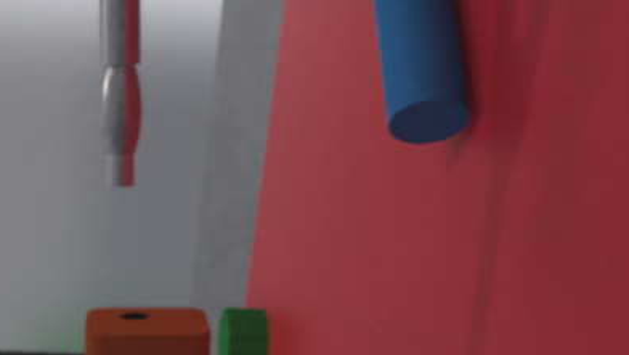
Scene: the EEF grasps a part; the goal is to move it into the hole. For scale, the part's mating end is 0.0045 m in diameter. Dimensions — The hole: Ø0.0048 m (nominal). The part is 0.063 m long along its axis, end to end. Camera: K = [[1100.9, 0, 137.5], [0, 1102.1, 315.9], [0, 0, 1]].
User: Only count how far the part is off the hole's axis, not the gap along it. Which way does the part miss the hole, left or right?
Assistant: left
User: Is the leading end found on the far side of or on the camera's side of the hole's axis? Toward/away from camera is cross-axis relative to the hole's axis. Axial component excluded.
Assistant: far side
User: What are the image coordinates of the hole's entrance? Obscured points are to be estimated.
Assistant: [135, 316]
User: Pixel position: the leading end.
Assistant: [120, 185]
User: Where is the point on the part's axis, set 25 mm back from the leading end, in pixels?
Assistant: [119, 29]
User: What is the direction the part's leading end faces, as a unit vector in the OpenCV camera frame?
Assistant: [0.00, 0.97, 0.25]
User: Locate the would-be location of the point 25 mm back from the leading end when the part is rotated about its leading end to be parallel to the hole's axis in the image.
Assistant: [119, 29]
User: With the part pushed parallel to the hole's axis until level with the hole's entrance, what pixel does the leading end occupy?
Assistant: [121, 310]
